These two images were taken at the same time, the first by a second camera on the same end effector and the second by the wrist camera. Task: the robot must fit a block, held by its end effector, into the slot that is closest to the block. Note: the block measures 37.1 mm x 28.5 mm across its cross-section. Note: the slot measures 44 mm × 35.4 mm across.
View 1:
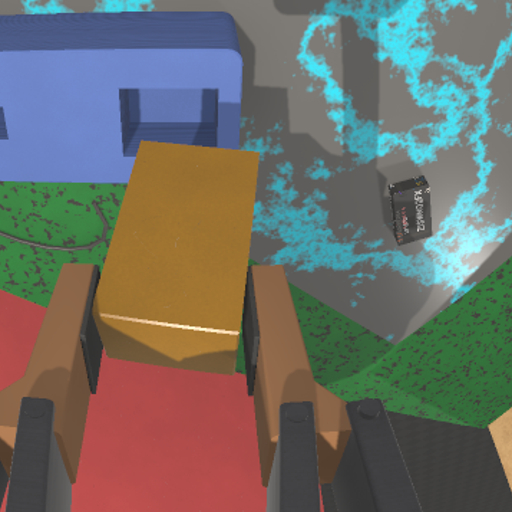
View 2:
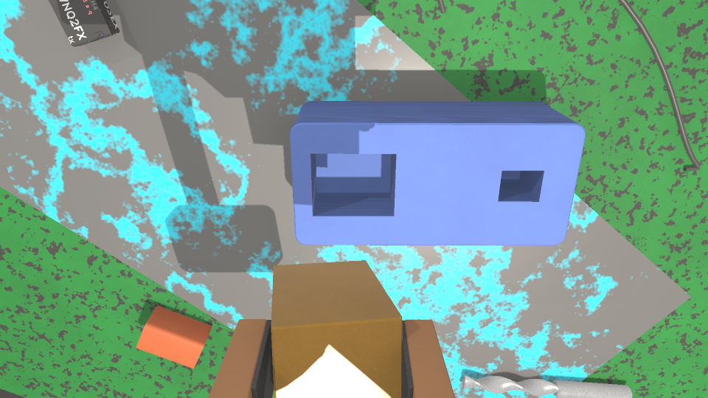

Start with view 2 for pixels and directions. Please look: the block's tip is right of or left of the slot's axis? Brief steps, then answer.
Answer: Leading end at (320, 296), slot at (353, 185)
Gap along the axis ≈ 71.1 mm
Pushed straight in, it lands at (329, 220)
Its miss has a component of 22.2 px left
Scale that way ≈ 1.87 px/mm
Offset = 22.2 / 1.87 = 11.9 mm
Final answer: left
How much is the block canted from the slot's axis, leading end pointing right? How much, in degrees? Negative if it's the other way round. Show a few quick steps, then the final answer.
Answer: Leading end at (320, 296)
50 mm back along its center line: (334, 352)
If it were straight, that would be at (311, 388)
The difference has a component of 21.7 px right
At about 3.23 px/mm, that's 21.7 / 3.23 = 6.7 mm
Its back end leans asin(6.7 / 50) = 8° that way, so its leading end points left
Final answer: -8
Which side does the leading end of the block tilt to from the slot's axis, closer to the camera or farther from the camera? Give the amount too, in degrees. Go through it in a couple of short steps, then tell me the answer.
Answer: Leading end at (320, 296)
50 mm back along its center line: (334, 352)
If it were straight, that would be at (311, 388)
The difference has a component of 32.5 px closer to the camera
At about 2.51 px/mm, that's 32.5 / 2.51 = 12.9 mm
Its back end leans asin(12.9 / 50) = 15° that way, so its leading end points farther from the camera
Final answer: 15 degrees farther
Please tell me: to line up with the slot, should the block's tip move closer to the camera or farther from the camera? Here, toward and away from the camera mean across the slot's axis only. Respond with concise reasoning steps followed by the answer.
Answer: View 2: leading end at (320, 296), slot at (353, 185)
View 1: leading end at (200, 175), slot at (169, 123)
Let g be the gap along the axis, d the offset away from view 2's camera, and s the offset to the right in view 2
s ≈ -11.9 mm
In view 2 it looks 45.0 mm out along the axis: 0.37 g + 0.93 d + 0.06 s = 45.0
In view 1 it looks 16.0 mm out along the axis: 0.49 g - 0.87 d + 0.02 s = 16.0
Solving: g = 70.6 mm, d = 21.1 mm
Final answer: closer
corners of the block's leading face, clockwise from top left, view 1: (143, 140), (257, 151), (252, 206), (149, 195)
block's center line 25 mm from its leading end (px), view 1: (188, 237)
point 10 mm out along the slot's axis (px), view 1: (168, 134)
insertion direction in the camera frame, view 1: [0.00, -0.49, 0.87]
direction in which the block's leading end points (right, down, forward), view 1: [0.15, -0.69, 0.71]
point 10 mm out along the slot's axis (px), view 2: (353, 193)
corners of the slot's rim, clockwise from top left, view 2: (310, 153), (396, 153), (394, 216), (312, 216)
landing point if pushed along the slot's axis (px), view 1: (198, 83)
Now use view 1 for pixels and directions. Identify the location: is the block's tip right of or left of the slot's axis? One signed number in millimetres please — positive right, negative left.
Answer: +12.4
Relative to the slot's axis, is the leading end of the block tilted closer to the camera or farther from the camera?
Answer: closer
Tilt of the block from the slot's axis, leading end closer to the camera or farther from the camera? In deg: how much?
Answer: 15 degrees closer
